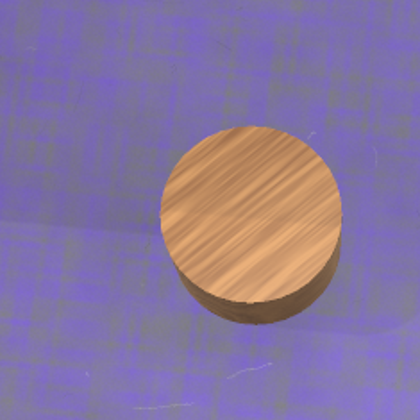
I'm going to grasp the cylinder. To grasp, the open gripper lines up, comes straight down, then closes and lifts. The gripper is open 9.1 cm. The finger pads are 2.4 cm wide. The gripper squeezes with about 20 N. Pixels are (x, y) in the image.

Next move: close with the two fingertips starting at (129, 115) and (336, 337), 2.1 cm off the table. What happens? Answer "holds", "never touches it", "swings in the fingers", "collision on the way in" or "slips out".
holds
